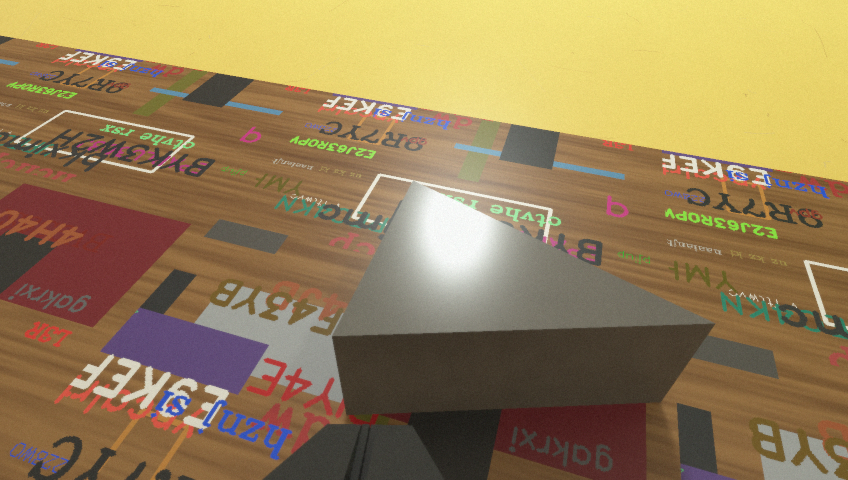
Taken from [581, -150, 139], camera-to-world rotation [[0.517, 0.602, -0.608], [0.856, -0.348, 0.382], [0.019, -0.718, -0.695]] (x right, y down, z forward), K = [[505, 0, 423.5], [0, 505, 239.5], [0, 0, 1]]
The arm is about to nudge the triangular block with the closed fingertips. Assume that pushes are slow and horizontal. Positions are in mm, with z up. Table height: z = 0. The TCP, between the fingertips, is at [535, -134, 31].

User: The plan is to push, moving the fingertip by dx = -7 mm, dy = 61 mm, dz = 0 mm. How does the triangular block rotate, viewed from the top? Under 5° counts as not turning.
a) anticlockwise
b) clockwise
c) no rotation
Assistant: a

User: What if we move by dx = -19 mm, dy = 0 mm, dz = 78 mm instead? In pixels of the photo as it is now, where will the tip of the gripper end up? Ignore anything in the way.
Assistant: [272, 63]

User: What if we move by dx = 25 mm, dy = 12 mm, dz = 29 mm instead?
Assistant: [503, 463]

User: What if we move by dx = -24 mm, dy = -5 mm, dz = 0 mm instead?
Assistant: [305, 369]
